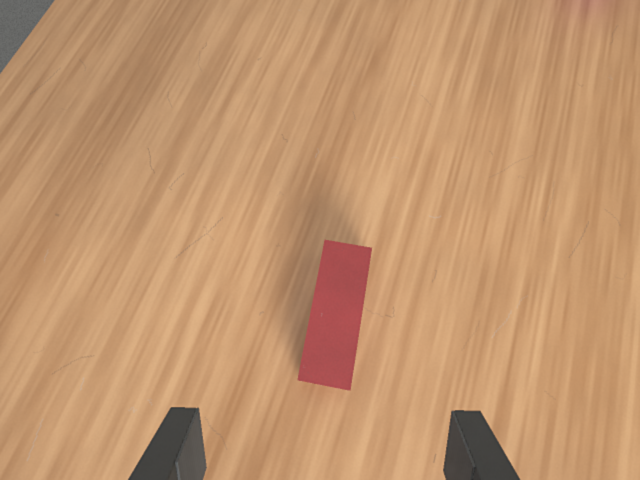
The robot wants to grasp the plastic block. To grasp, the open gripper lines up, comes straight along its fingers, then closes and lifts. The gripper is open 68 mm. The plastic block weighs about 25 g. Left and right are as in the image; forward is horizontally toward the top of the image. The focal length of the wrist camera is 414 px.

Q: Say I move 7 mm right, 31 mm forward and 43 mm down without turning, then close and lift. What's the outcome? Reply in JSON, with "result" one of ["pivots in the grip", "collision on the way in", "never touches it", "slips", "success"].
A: {"result": "never touches it"}

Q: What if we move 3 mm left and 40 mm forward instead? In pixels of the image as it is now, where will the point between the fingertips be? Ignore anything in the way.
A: [313, 298]

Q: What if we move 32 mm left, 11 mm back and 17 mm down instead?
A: [221, 473]
